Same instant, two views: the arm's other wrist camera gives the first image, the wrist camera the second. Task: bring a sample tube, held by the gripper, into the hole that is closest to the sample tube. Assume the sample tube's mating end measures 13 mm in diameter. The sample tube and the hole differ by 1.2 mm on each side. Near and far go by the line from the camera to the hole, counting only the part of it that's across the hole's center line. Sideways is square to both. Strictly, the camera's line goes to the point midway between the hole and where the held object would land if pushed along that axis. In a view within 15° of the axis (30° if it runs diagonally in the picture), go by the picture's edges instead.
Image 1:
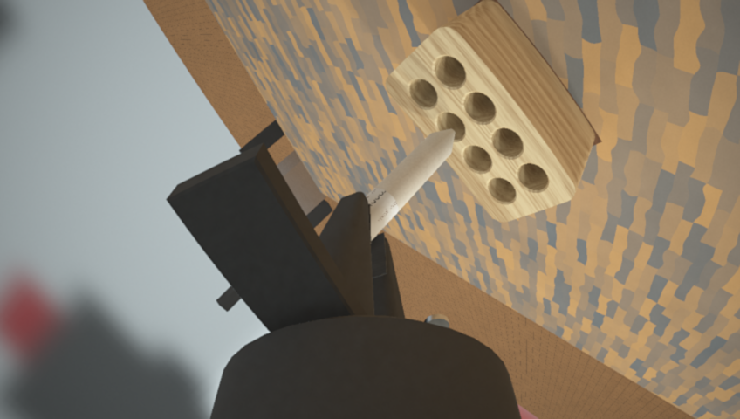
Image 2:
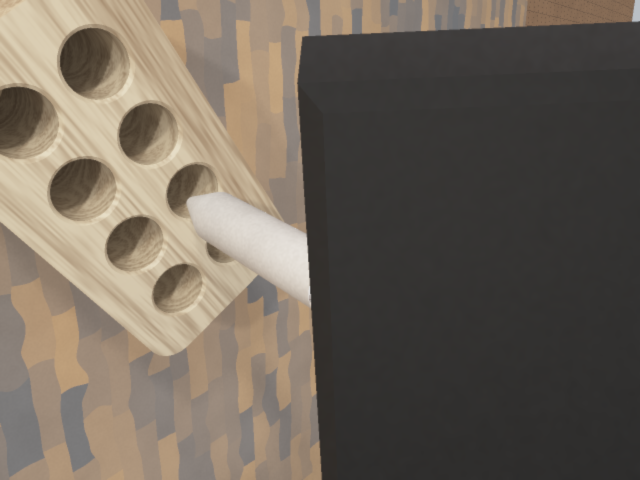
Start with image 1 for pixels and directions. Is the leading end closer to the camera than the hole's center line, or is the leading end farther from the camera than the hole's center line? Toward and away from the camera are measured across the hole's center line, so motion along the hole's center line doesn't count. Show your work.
Image 1: leading end at (451, 131), hole at (450, 127)
Image 2: leading end at (191, 202), hole at (195, 192)
Let g be the gap along the axis, d the offset away from image 1's camera, and s the offset to the right in image 1
s ≈ 2.2 mm
In image 1 it looks 1.1 mm out along the axis: 0.67 g + 0.74 d - 0.01 s = 1.1
In image 2 it looks 2.6 mm across the axis (down is positive): -0.99 d - 0.13 s = 2.6
Solving: g = 4.9 mm, d = -2.9 mm
Final answer: Closer
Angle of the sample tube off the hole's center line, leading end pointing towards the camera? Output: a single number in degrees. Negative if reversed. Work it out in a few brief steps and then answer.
If it were straight, the sample tube would be seen about 42° from end-on
It's seen about 44° from end-on
Its rear end leans 44 - 42 = 2° farther from the camera, so its leading end points closer to the camera
Final answer: 2
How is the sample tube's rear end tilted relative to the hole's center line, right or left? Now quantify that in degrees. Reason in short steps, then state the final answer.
Leading end at (451, 131)
50 mm back along its center line: (390, 196)
If it were straight, that would be at (393, 196)
The difference has a component of 2.8 px left
At about 2.55 px/mm, that's 2.8 / 2.55 = 1.1 mm
Its rear end leans asin(1.1 / 50) = 1° that way, so its leading end points right
Final answer: Left, 1°
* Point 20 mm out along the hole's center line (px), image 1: (430, 148)
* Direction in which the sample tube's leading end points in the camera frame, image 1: [0.61, -0.62, 0.49]
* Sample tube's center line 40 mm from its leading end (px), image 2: (289, 258)
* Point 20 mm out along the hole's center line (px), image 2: (235, 217)
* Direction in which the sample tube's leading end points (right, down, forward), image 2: [-0.67, -0.35, 0.65]
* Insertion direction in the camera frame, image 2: [-0.64, -0.36, 0.67]
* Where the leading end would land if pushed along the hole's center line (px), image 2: (182, 196)
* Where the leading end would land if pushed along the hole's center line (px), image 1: (456, 126)
